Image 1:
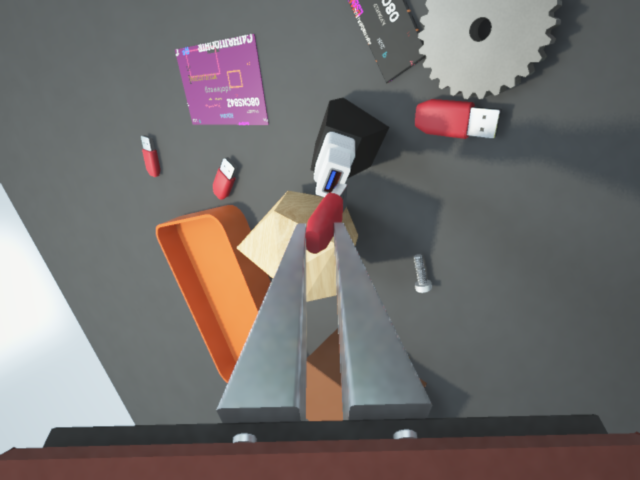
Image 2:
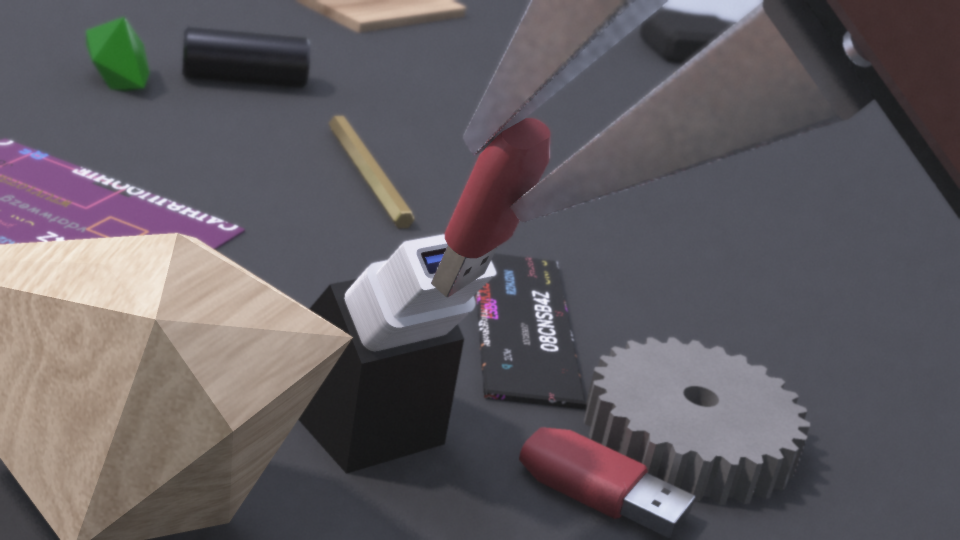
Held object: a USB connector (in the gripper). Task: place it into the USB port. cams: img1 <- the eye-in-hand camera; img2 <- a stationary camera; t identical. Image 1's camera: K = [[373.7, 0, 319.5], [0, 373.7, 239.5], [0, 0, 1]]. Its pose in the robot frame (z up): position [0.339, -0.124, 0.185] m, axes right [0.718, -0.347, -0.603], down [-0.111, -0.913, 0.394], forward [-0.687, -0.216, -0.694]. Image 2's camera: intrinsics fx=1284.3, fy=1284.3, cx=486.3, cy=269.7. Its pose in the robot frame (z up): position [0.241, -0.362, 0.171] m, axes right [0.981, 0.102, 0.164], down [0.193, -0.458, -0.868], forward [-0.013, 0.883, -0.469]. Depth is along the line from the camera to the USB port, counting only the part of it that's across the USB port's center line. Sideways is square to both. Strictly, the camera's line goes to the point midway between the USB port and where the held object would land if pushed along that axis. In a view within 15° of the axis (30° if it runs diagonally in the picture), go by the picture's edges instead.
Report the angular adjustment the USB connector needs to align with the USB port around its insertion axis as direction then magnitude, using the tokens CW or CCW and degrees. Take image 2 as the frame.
CW 18
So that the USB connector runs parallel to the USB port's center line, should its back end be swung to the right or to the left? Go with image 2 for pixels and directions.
right
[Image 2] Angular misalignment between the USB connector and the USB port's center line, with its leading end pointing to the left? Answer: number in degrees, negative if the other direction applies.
-15
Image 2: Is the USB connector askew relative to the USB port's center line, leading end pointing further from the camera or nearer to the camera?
nearer
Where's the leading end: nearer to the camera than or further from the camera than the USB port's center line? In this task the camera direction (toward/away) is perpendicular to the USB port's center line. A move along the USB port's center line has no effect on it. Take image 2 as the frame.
nearer
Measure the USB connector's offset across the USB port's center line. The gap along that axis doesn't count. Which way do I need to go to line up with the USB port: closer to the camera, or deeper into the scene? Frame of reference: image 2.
Deeper into the scene.
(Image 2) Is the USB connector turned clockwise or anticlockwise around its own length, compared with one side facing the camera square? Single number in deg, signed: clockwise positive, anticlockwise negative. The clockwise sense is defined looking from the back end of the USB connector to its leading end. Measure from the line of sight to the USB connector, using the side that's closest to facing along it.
23
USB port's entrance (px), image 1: (332, 181)
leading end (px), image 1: (342, 195)
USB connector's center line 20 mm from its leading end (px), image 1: (327, 218)
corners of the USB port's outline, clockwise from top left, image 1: (331, 169), (342, 172), (333, 194), (323, 190)
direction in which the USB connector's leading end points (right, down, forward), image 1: [0.34, -0.57, 0.75]
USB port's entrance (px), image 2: (450, 258)
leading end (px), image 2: (457, 278)
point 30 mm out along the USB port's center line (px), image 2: (524, 182)
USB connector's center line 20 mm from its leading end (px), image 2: (492, 204)
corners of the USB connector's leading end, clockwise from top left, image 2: (429, 283), (468, 259), (485, 274), (446, 298)
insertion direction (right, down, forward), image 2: [-0.47, 0.45, 0.76]
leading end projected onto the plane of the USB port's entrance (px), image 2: (449, 287)
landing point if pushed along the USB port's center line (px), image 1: (342, 190)
